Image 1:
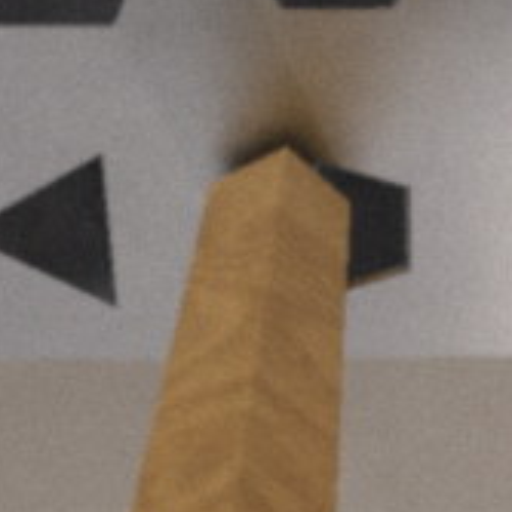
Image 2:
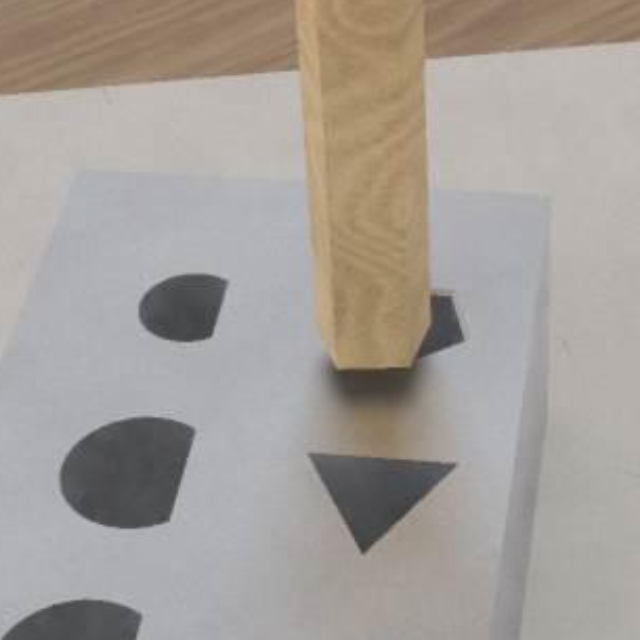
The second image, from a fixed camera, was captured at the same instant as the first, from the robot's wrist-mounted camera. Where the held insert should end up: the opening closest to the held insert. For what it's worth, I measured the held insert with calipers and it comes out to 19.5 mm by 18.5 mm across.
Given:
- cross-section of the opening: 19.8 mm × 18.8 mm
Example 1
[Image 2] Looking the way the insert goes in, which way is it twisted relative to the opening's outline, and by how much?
Clockwise, 28°
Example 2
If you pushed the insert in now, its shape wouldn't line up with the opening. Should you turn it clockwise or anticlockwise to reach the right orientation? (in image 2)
Turn it anticlockwise.
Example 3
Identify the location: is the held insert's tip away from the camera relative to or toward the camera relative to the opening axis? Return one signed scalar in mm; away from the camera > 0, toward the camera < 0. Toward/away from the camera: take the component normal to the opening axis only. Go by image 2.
-8
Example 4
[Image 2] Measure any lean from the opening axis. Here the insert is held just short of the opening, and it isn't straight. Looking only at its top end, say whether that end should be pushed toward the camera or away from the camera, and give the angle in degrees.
Toward the camera, 2°
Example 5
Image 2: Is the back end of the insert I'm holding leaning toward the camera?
No.
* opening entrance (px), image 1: (345, 230)
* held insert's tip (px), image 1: (277, 213)
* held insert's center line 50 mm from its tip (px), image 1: (247, 426)
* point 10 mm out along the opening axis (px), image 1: (341, 264)
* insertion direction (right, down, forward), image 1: [0.01, -0.37, 0.93]
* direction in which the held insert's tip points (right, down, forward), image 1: [-0.02, -0.37, 0.93]
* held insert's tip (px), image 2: (373, 336)
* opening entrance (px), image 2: (410, 321)
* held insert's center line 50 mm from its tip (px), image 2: (362, 86)
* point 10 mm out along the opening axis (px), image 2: (408, 276)
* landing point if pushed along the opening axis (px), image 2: (374, 354)
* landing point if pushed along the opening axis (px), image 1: (280, 200)
